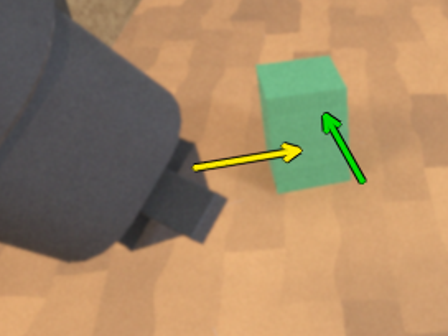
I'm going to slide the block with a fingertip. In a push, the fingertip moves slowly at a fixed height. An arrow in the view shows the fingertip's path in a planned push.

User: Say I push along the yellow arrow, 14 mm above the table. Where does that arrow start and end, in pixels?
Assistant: From (195, 167) to (298, 150)

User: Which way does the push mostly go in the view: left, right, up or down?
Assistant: right

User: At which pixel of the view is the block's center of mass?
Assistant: (303, 124)

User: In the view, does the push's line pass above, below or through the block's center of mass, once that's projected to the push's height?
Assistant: Through it

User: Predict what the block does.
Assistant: It slides along with almost no turn.
